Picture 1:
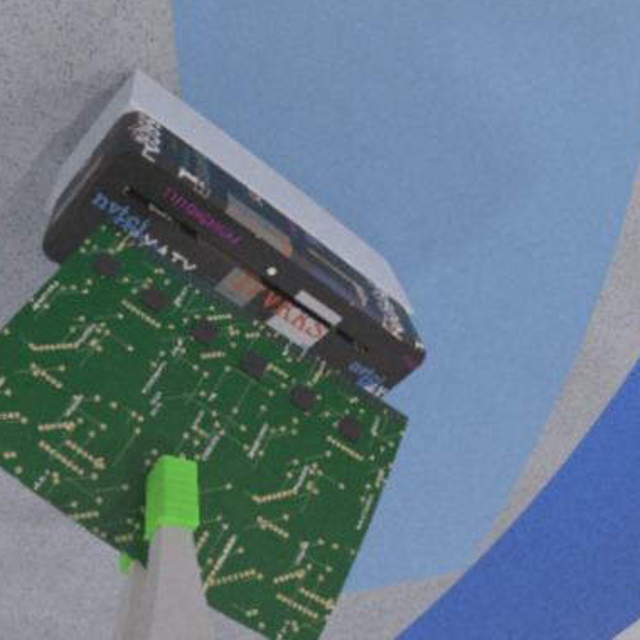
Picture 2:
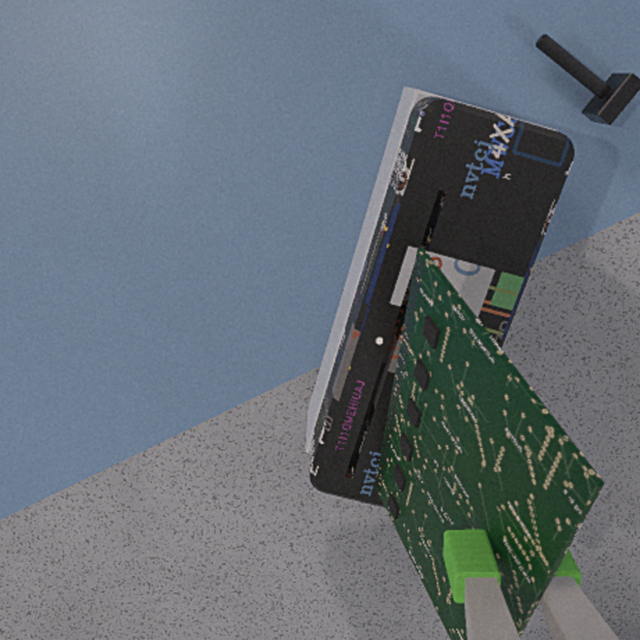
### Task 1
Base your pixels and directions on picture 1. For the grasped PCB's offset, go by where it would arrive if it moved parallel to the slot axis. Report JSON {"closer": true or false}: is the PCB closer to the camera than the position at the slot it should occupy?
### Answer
{"closer": true}

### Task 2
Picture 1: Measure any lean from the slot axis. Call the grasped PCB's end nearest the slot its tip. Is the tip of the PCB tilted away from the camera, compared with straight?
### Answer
No

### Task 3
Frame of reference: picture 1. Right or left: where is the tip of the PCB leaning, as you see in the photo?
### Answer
right

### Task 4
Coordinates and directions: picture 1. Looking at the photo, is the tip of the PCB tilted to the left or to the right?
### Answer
To the right.

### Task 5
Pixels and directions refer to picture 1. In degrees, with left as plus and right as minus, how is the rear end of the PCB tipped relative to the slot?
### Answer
+32°

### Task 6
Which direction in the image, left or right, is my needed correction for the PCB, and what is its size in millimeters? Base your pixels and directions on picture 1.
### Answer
Right, 2.5 mm

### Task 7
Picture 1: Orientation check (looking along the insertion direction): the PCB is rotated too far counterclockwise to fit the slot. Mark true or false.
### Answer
True

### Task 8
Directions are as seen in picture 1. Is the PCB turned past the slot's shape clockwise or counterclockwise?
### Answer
counterclockwise

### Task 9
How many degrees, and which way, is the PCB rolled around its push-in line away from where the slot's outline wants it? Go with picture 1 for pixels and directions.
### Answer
17° counterclockwise.
